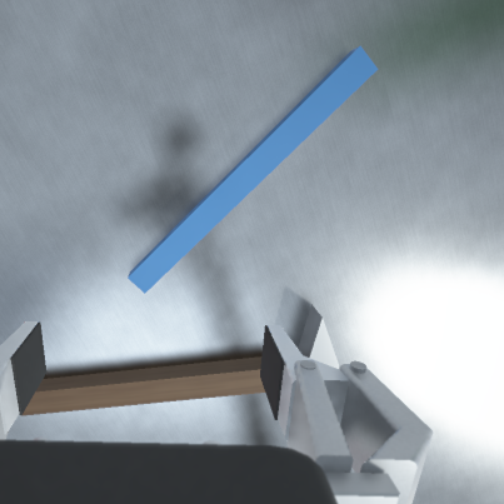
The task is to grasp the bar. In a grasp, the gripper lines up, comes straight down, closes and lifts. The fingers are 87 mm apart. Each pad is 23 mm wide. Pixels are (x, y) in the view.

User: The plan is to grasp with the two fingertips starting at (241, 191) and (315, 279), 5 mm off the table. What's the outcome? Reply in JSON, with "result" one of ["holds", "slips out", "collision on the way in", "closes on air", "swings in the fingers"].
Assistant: {"result": "collision on the way in"}
